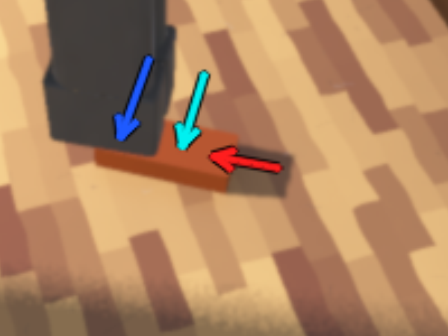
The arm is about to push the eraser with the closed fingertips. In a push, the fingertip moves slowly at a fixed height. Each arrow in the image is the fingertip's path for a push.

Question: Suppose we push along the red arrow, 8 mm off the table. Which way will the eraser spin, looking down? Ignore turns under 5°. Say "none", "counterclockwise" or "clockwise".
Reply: none
